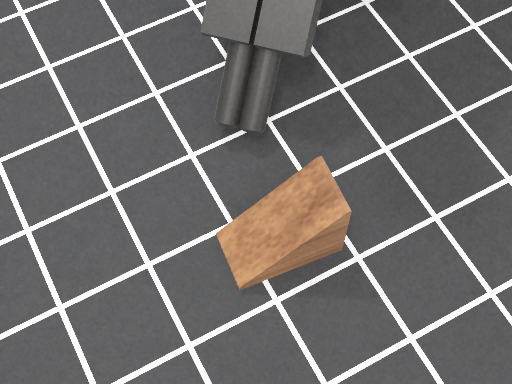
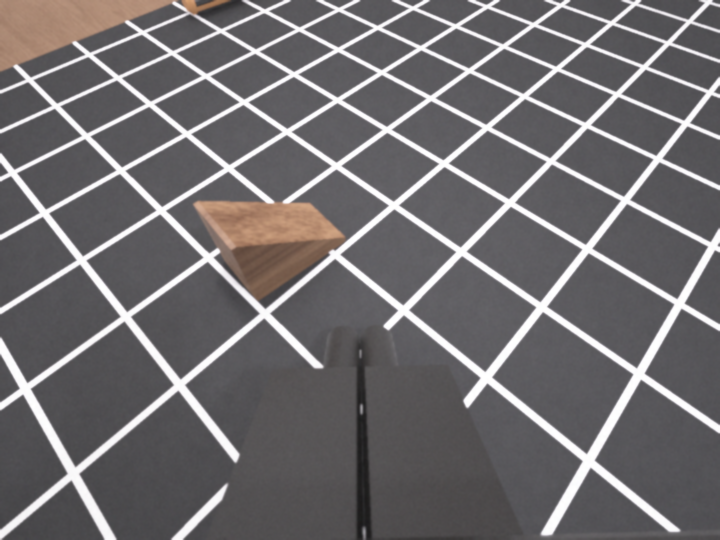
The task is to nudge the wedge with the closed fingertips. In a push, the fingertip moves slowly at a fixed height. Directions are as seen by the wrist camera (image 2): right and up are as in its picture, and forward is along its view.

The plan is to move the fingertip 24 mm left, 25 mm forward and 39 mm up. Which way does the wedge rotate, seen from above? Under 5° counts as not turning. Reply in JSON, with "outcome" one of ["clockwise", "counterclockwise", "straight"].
{"outcome": "counterclockwise"}

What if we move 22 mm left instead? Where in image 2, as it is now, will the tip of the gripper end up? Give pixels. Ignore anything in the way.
[299, 339]

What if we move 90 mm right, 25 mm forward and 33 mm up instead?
[568, 251]

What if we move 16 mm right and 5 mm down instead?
[403, 352]

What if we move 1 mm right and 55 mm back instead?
[365, 384]

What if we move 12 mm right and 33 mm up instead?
[393, 250]
